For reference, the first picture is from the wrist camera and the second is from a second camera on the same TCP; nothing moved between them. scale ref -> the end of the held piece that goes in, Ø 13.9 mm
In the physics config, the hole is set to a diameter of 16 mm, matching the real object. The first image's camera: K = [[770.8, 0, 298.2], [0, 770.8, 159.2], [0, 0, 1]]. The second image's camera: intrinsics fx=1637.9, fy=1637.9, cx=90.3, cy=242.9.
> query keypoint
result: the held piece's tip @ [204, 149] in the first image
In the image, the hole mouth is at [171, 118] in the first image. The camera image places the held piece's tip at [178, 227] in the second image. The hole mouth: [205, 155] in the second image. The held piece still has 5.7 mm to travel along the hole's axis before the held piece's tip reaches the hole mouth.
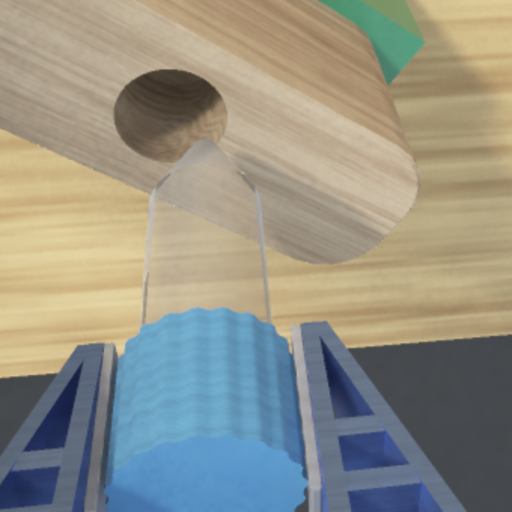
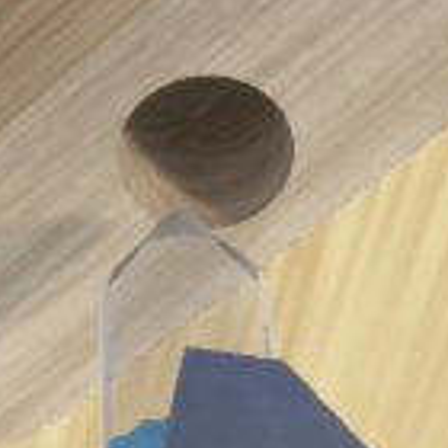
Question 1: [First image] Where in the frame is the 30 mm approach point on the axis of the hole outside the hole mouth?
[162, 267]
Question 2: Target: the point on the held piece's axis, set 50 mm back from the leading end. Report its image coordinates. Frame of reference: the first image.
[207, 488]
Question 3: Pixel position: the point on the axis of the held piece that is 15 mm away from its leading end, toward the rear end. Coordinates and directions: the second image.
[185, 325]
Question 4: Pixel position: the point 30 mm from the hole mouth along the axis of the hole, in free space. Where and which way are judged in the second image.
[227, 350]
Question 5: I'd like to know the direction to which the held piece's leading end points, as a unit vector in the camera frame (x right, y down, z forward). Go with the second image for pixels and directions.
[0.00, -0.53, 0.85]
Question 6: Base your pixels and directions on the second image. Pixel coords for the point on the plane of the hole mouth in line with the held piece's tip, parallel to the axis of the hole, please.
[175, 195]
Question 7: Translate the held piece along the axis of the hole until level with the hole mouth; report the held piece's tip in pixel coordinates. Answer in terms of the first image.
[204, 126]
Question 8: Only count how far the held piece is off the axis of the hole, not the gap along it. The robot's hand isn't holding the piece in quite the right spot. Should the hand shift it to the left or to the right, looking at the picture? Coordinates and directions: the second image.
It should shift it to the right.
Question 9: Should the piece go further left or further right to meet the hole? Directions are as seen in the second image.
right
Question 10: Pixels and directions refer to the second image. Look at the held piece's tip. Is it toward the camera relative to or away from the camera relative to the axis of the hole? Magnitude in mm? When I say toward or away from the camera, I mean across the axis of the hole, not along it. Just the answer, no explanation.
Away, 3.9 mm
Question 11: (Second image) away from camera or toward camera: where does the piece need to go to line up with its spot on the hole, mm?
toward camera, 3.9 mm
